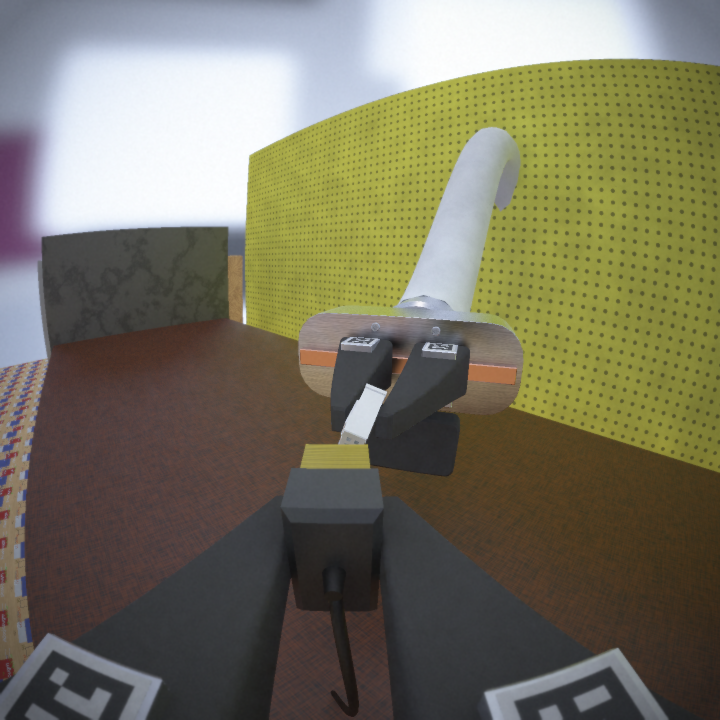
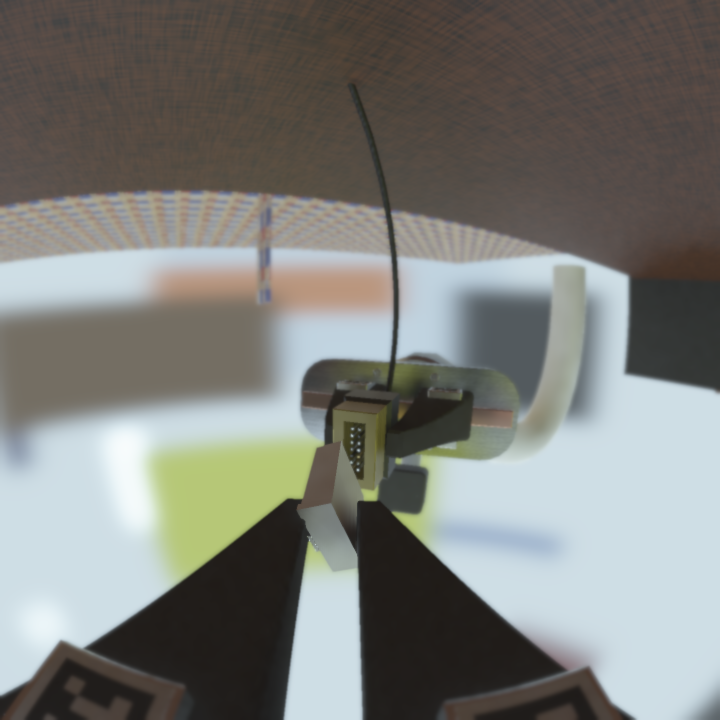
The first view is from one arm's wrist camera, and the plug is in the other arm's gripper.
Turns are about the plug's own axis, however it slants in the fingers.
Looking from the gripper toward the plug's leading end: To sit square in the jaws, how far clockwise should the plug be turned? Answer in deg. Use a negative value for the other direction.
+20

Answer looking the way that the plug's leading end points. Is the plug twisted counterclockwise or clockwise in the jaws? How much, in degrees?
Counterclockwise, 20°

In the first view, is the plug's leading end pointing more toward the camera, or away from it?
Toward
